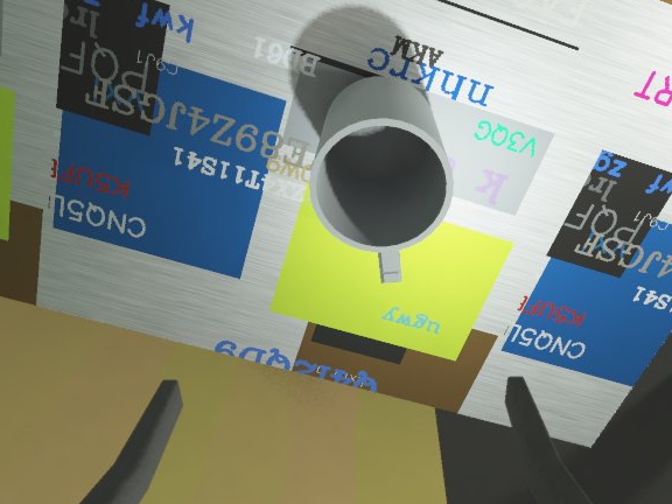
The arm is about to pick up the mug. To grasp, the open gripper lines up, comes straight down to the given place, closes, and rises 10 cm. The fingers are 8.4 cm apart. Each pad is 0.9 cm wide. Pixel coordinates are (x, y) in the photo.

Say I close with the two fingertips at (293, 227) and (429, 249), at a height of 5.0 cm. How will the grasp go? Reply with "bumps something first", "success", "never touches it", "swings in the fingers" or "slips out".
success
